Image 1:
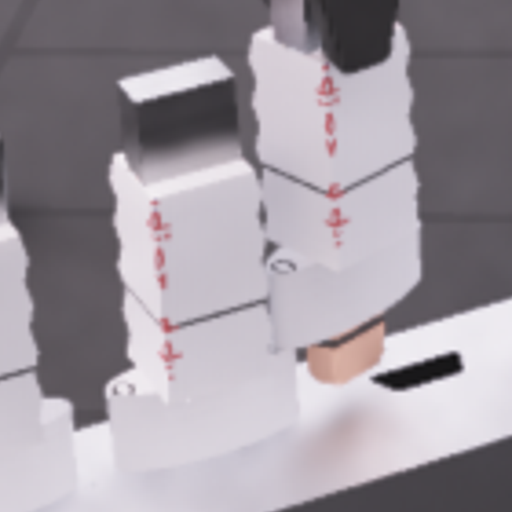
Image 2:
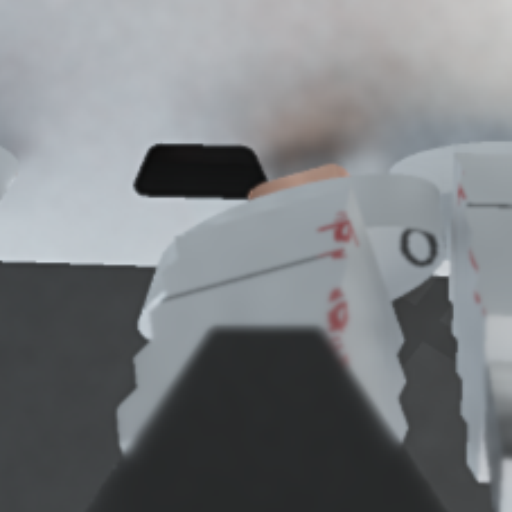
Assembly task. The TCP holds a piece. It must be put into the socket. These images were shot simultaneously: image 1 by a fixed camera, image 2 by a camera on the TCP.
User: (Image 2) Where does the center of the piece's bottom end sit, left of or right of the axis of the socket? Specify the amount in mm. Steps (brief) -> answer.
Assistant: Tip at (302, 190), socket at (201, 171)
Gap along the axis ≈ 3.1 mm
Pushed straight in, it lands at (304, 176)
Its miss has a component of 101.2 px right
Scale that way ≈ 11.73 px/mm
Offset = 101.2 / 11.73 = 8.6 mm
Answer: right, 8.6 mm
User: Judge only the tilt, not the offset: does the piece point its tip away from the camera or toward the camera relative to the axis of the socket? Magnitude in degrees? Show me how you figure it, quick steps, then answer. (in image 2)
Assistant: If it were straight, the piece would be seen about 23° from end-on
It's seen about 23° from end-on
Its back end leans 23 - 23 = 0°
Answer: 0°
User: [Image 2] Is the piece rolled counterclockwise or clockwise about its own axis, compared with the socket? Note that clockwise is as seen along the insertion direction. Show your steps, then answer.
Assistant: Across its tip, its midline runs from (253, 204) to (352, 175)
Matched to the socket, that would run from (250, 188) to (355, 191)
So it's rolled about 19° counterclockwise
Answer: counterclockwise
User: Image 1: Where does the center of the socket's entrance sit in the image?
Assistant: (421, 372)
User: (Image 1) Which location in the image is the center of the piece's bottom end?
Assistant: (351, 370)
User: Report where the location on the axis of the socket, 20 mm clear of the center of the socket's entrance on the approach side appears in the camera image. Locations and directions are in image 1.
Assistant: (412, 220)
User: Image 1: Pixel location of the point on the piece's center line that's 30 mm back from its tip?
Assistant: (335, 137)
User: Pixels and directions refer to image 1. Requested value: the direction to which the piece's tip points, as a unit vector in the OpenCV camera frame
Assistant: [0.07, 0.95, 0.32]
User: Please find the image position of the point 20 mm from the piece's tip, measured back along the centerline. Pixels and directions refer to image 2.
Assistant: (288, 302)
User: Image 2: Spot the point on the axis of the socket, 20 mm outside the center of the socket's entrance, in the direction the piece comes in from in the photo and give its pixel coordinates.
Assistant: (168, 276)
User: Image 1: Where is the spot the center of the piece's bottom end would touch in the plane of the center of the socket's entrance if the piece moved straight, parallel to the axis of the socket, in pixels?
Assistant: (353, 393)
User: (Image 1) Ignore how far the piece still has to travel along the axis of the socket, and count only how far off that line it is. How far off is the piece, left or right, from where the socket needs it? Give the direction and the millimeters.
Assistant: 8.1 mm left
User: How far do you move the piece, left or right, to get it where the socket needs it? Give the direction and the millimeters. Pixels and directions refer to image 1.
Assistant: 8.1 mm right
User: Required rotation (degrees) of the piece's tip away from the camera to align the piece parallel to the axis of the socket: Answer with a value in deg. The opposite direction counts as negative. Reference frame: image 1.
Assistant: 0
